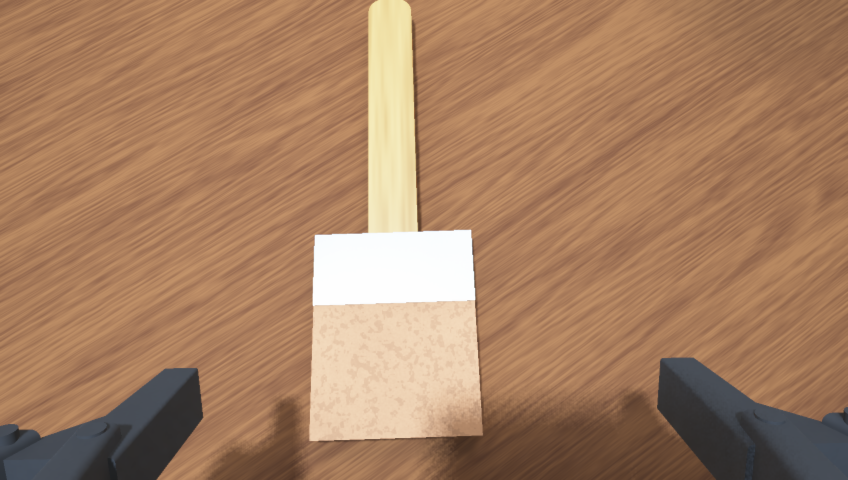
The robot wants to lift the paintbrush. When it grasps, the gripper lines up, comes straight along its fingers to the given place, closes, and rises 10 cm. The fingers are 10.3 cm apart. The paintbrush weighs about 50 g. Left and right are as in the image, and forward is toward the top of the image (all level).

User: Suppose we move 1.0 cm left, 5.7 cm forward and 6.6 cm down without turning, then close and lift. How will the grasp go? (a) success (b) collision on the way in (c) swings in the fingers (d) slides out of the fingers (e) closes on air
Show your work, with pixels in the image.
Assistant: Open fingertips: (262, 244) and (542, 238)
Their height above the table: 1.1 cm
Way in: clear.
The fingers overlap it by 0.6 cm from their tips.
Width at the pads: 5.7 cm
Once gripped, the pads press on it head-on.
Weight: about 50 g
Center of mass: (394, 248)
The pads can hold that.
Answer: a

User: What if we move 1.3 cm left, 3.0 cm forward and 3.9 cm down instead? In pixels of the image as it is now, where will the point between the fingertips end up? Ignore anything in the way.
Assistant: (388, 295)
